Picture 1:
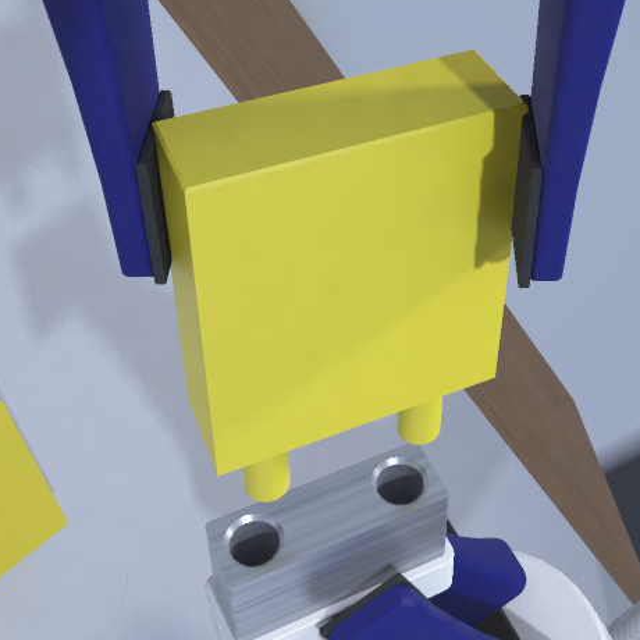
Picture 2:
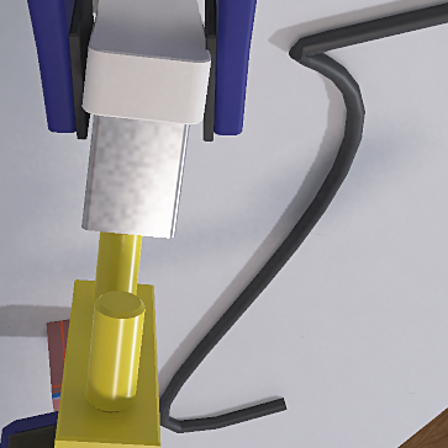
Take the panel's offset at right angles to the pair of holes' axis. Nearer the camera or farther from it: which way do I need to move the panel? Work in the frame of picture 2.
Farther from it.
